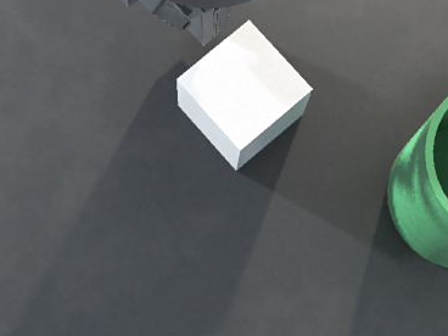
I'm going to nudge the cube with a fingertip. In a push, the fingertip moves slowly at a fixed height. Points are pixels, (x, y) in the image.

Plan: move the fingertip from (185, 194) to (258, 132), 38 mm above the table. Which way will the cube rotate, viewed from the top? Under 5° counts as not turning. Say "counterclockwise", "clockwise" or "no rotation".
counterclockwise
